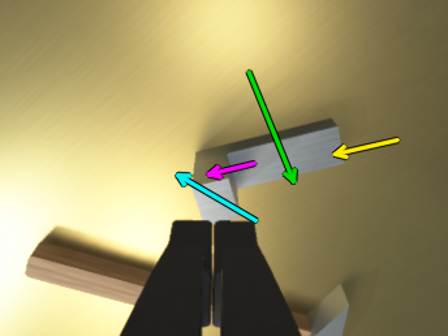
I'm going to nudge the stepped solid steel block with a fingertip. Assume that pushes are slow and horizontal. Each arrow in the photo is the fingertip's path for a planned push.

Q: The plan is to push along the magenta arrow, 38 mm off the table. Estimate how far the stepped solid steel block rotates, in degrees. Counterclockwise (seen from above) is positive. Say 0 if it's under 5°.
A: 12
